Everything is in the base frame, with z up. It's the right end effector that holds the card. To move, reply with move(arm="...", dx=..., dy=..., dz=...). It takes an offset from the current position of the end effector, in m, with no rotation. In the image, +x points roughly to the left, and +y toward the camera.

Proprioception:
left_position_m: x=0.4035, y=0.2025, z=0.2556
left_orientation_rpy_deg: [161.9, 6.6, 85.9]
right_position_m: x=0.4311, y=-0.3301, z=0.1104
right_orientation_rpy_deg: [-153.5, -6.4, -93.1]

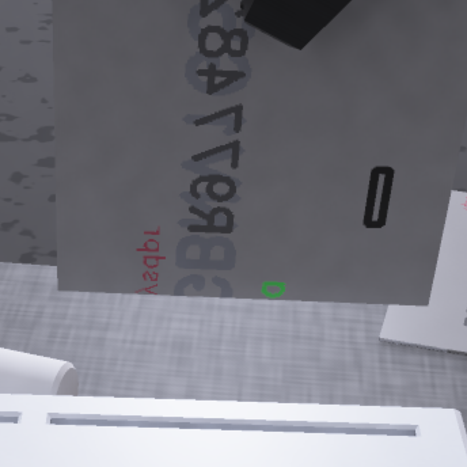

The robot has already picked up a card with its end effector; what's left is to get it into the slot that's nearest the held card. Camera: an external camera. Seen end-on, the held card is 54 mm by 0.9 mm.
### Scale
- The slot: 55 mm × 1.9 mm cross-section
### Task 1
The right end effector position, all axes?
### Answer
x=0.4311, y=-0.3301, z=0.1104
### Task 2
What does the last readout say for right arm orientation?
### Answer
[-153.5, -6.4, -93.1]
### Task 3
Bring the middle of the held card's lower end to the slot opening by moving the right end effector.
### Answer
move(arm="right", dx=0.0007, dy=0.0056, dz=-0.0187)
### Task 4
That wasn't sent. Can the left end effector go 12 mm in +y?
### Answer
move(arm="left", dx=0.0000, dy=0.0120, dz=0.0000)
